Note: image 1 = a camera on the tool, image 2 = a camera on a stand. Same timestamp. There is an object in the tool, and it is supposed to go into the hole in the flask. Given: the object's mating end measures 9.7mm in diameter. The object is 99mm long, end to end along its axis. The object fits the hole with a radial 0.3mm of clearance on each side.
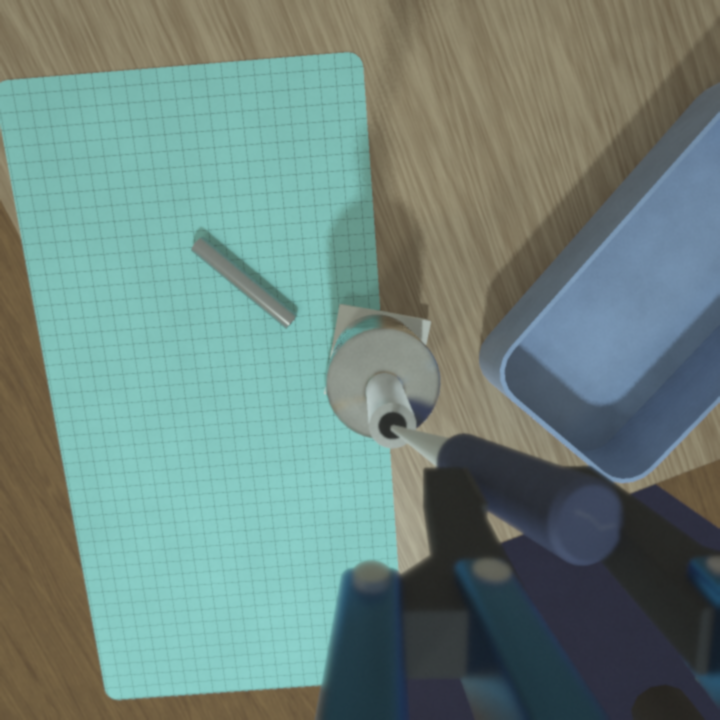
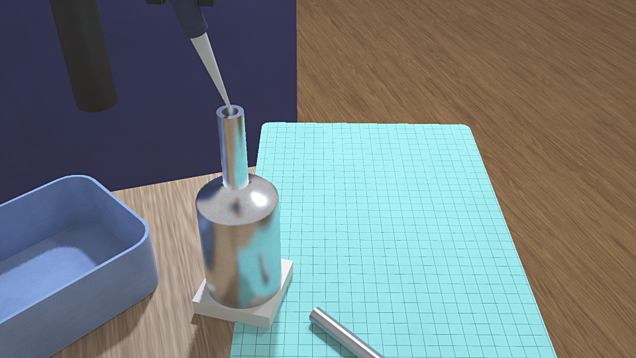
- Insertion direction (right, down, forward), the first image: [0.00, -0.17, 0.99]
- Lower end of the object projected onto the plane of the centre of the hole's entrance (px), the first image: (392, 425)
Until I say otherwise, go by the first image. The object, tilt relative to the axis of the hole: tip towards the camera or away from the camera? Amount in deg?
Away, 5°
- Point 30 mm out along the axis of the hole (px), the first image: (399, 455)
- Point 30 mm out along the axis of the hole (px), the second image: (226, 66)
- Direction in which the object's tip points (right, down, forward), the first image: [-0.25, -0.02, 0.97]
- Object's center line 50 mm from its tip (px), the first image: (455, 457)
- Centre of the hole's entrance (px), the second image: (230, 111)
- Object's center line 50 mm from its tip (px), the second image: (199, 37)
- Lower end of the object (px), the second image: (229, 107)
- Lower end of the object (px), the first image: (393, 428)
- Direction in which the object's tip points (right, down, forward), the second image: [0.24, 0.70, 0.68]
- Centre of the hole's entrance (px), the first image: (392, 425)
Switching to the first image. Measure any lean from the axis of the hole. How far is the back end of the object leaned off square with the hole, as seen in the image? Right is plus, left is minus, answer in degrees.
16°
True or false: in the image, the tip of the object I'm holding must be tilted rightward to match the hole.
True
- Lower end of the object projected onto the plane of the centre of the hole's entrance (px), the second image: (229, 111)
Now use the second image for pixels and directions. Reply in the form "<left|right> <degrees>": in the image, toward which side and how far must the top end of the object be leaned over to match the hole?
right 16
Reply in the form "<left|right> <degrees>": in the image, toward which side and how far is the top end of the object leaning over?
left 16
